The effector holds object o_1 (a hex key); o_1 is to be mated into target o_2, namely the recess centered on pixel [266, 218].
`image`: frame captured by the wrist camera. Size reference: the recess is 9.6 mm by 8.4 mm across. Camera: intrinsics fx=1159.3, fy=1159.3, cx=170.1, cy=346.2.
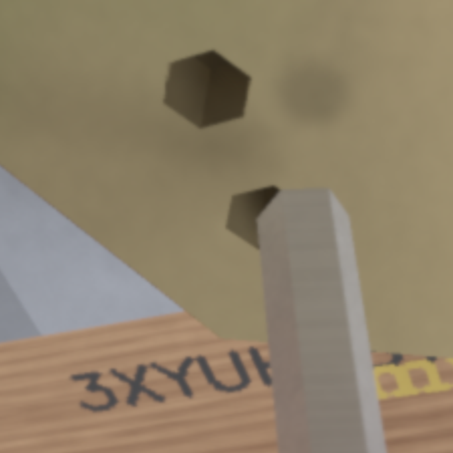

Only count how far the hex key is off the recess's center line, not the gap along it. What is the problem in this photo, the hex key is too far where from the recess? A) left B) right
B
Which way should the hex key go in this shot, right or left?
It should go left.
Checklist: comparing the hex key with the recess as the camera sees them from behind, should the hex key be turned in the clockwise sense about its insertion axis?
No
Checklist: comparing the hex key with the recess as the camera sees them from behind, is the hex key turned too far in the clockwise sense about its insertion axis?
Yes
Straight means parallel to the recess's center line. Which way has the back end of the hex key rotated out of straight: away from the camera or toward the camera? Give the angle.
Away from the camera, 4°
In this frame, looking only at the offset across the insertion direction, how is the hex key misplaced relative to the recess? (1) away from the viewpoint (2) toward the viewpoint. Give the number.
2
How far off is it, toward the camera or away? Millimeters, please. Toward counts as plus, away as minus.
+10 mm
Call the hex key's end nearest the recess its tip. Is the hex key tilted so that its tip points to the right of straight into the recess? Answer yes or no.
no
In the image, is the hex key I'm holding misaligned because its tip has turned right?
No
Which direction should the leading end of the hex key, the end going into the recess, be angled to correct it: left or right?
right
